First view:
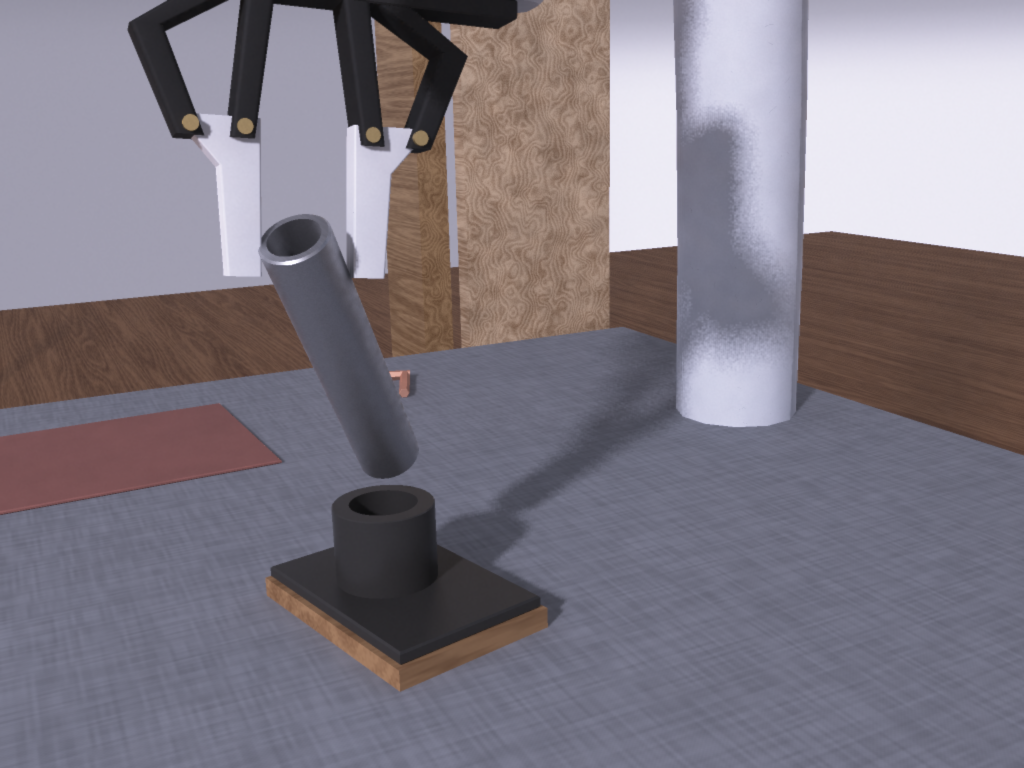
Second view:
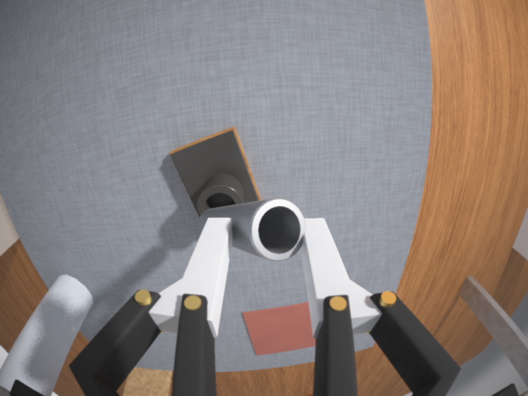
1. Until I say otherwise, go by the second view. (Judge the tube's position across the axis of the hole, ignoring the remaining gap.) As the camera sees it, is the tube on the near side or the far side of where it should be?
the far side

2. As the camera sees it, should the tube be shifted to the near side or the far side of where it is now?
the near side

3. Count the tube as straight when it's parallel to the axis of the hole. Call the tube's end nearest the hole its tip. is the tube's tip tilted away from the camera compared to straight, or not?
yes

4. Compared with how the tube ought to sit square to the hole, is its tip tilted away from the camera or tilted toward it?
Away from the camera

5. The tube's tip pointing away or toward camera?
away

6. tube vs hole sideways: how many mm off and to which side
3.0 mm, left

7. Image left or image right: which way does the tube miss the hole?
Image left

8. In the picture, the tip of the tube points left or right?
left

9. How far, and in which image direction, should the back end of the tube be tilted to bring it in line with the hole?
13° to the left
